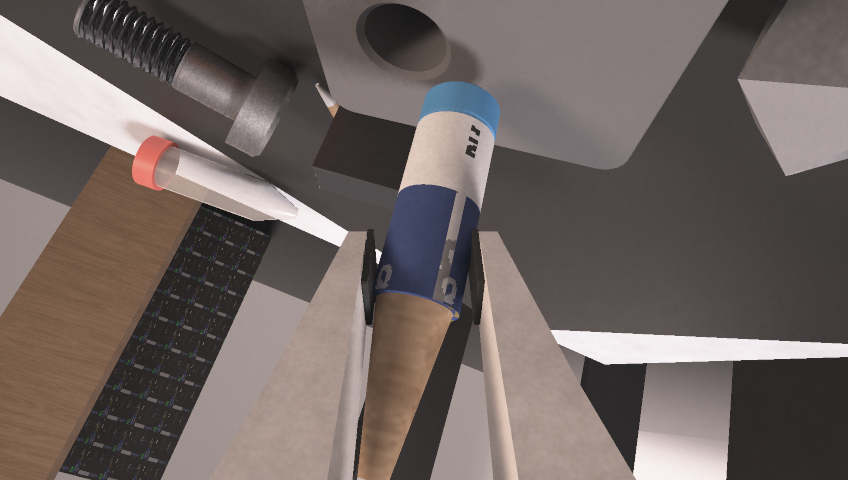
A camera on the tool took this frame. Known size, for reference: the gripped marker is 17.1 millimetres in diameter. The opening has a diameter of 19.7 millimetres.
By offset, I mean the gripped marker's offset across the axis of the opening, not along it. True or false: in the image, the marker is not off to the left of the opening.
True

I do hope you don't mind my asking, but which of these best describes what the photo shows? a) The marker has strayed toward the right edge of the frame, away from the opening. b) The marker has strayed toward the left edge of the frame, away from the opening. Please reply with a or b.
a

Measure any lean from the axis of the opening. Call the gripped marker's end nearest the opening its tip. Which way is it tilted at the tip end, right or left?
left

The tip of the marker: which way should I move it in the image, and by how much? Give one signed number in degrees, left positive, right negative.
-4°

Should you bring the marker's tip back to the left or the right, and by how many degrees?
The right, 4°
